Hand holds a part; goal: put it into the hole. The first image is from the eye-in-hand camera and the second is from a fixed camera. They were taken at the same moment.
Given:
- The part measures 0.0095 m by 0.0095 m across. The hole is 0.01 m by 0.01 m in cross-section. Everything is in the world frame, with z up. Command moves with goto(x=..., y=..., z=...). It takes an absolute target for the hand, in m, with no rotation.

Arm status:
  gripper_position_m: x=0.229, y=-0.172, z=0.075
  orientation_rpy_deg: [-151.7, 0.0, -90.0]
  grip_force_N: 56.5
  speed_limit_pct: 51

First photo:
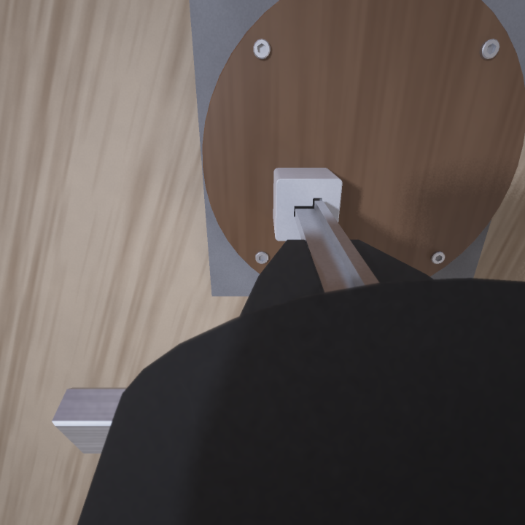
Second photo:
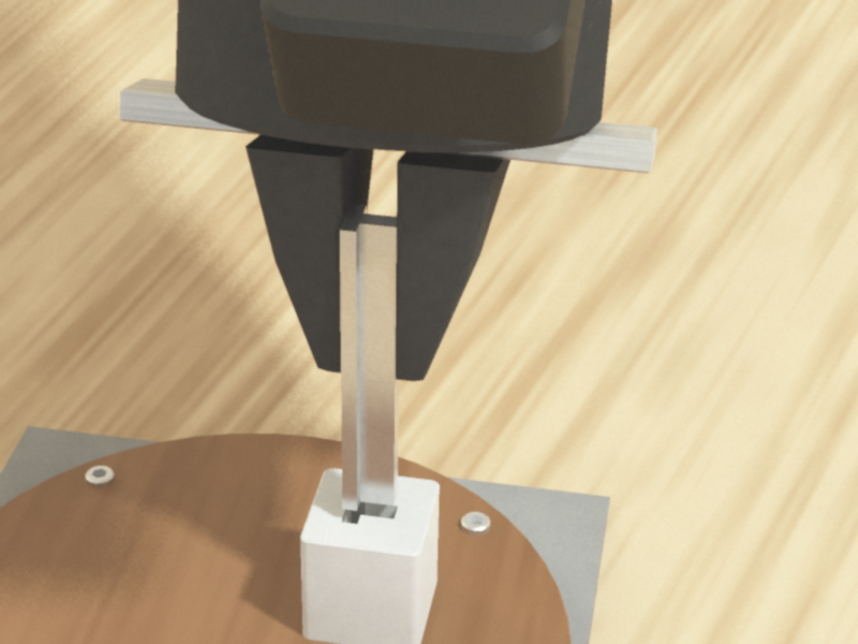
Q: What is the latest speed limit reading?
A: 51%

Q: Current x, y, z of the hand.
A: x=0.229, y=-0.172, z=0.075
